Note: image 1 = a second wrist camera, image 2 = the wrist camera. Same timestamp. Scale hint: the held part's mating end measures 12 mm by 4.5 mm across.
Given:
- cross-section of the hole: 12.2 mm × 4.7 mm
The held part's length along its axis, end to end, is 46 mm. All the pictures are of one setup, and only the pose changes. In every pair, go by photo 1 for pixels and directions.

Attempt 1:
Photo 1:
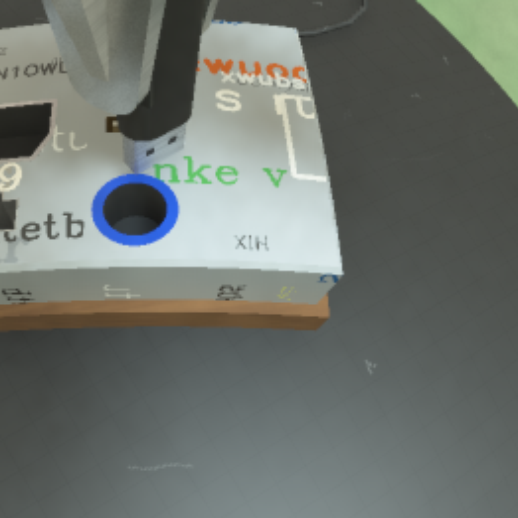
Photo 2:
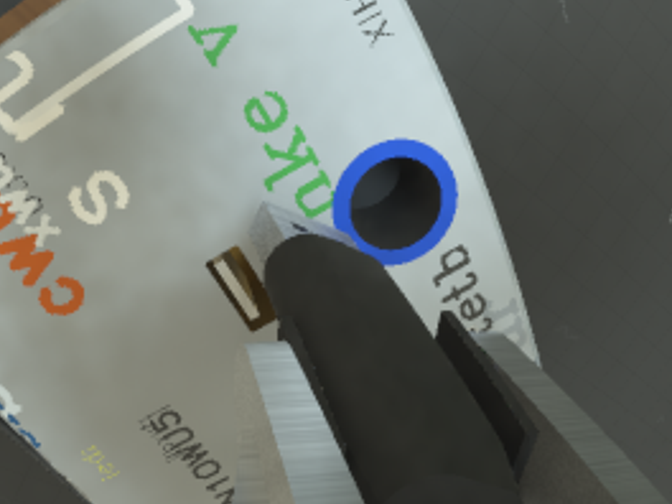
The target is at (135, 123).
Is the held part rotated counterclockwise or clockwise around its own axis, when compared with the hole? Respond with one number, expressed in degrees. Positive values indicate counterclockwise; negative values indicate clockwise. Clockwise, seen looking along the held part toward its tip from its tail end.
36
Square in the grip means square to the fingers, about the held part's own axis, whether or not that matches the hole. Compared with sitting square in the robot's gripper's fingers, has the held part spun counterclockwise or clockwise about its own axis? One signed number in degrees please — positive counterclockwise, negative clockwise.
-23
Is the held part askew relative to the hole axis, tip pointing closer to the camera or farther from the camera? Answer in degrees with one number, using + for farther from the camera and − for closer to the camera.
0
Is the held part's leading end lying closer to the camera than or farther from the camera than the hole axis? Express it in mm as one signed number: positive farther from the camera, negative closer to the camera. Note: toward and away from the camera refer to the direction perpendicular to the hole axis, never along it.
-9.6

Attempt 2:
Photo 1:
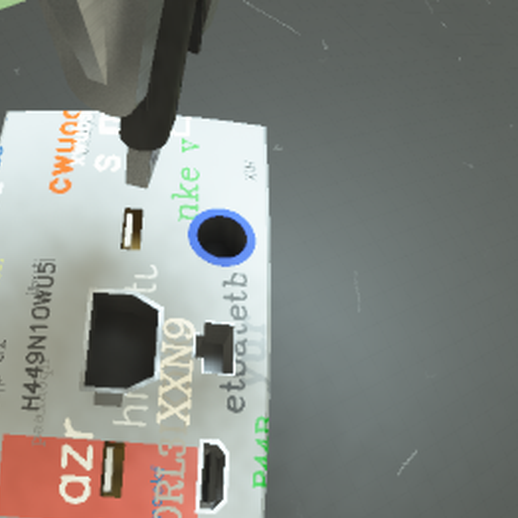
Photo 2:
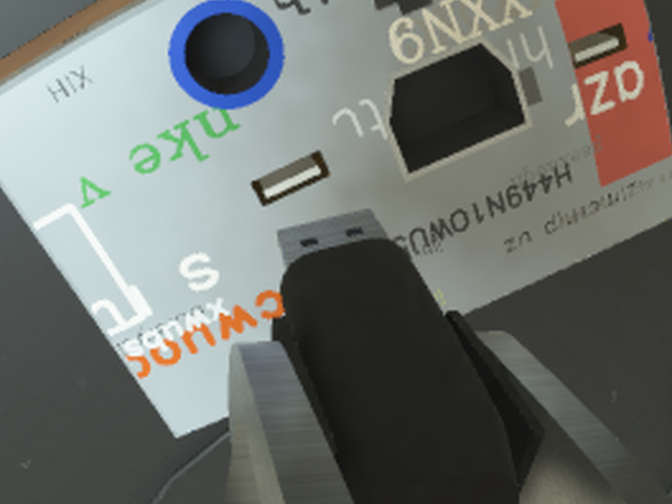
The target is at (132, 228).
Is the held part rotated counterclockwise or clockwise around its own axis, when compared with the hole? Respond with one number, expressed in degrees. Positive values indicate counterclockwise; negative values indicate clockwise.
-11
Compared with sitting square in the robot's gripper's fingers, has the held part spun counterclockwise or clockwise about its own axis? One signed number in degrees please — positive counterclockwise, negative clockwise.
16
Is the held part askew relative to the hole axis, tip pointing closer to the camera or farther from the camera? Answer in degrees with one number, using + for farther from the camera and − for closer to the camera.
-3
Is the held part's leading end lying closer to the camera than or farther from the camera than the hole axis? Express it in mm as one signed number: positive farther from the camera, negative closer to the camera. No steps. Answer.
-0.4

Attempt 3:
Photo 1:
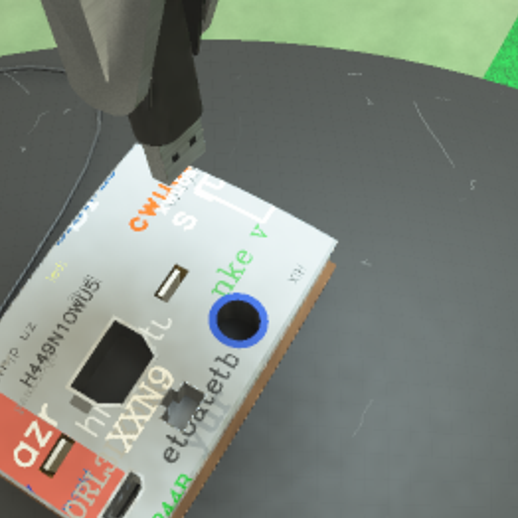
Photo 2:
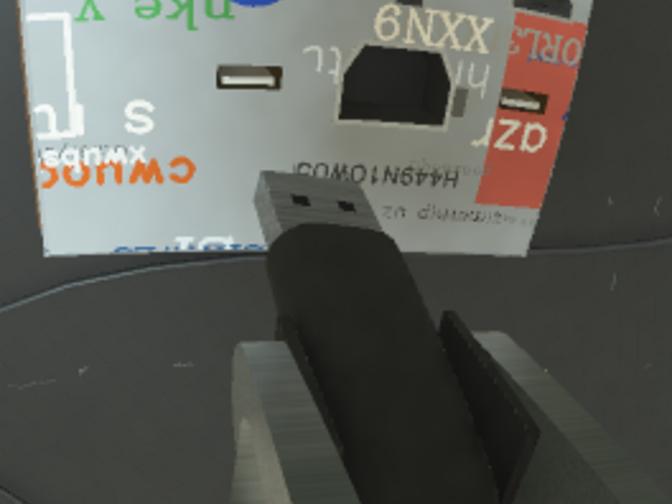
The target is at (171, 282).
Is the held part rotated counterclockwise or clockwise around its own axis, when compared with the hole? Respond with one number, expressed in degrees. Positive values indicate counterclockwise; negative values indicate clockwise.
-7
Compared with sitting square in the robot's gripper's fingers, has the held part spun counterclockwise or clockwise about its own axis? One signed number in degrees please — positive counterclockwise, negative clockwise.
-9
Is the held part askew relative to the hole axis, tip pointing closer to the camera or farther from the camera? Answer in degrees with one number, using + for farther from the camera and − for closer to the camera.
-4
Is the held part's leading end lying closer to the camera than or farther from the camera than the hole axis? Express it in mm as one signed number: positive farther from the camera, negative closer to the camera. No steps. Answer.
1.2

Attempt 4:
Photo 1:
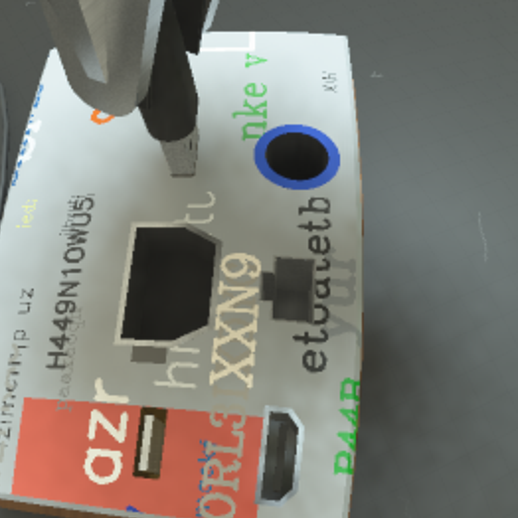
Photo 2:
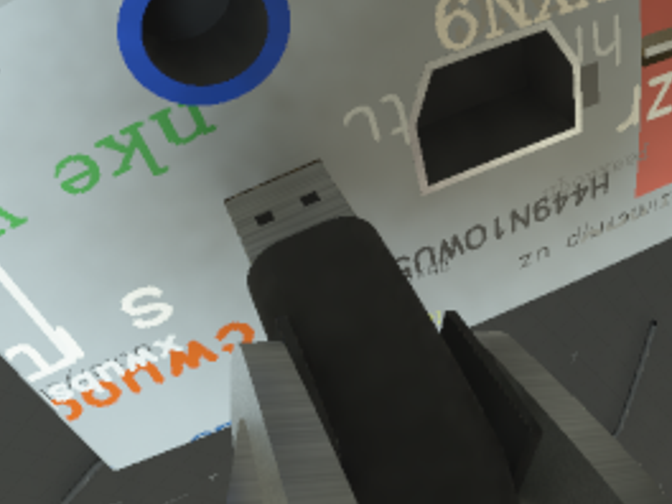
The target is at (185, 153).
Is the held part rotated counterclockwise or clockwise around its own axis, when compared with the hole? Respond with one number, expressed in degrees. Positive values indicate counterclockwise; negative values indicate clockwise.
0
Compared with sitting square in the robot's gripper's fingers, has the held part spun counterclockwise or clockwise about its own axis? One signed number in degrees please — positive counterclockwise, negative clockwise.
23
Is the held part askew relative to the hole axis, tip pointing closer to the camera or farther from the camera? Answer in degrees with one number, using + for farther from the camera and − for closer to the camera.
0
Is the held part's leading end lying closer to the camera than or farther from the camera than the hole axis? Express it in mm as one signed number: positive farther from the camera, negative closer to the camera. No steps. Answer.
0.1

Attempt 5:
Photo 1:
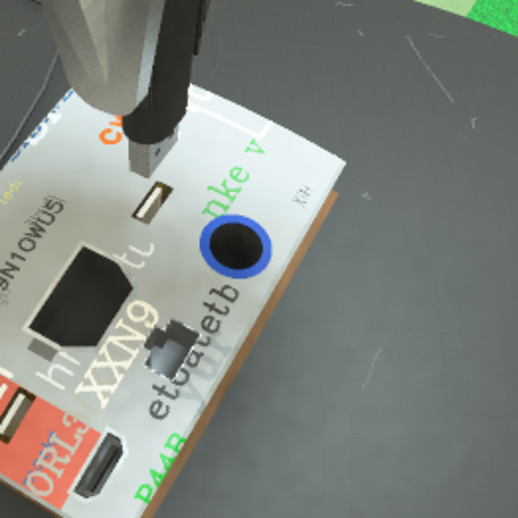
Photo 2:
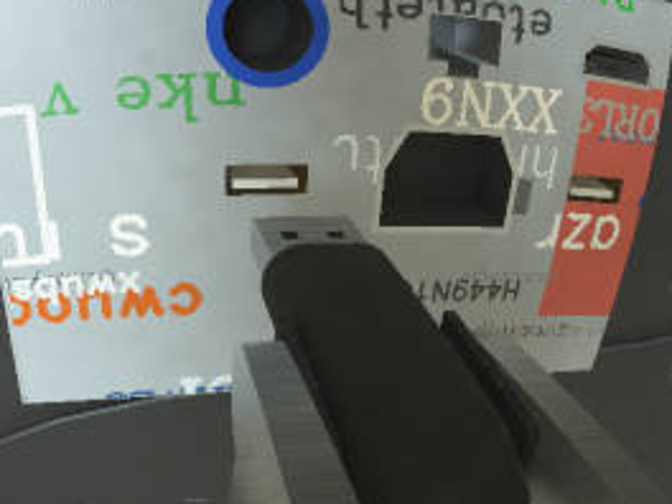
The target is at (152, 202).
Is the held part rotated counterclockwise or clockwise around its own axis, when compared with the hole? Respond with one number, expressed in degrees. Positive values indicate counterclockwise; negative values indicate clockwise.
0
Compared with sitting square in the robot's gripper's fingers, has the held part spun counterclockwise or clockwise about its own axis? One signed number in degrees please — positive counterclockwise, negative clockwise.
0
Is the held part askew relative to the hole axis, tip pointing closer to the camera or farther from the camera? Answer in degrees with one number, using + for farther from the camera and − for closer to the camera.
0
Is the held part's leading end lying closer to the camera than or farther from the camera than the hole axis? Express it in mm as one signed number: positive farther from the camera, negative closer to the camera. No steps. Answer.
0.0

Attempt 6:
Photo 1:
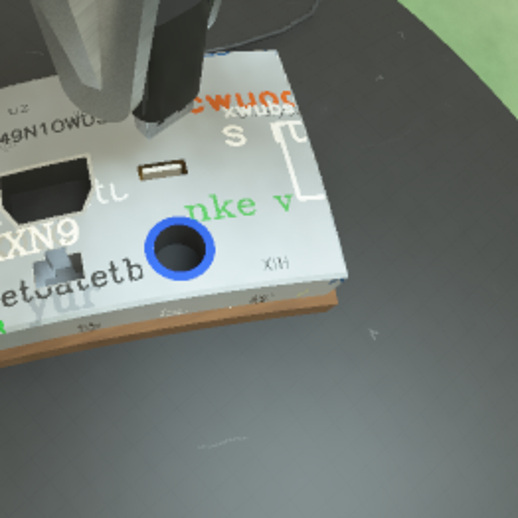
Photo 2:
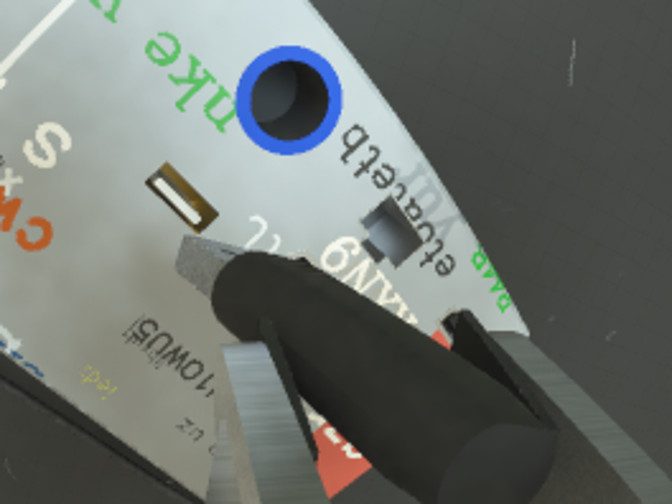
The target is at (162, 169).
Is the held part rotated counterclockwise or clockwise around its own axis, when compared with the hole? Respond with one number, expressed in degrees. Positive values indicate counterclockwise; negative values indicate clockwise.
28
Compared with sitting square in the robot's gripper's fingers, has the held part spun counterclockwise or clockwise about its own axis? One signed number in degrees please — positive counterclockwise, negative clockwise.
-20
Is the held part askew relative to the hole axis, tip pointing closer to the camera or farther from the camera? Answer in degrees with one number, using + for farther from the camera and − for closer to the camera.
12
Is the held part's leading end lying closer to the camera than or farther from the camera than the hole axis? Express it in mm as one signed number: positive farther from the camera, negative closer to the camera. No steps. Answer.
-0.1
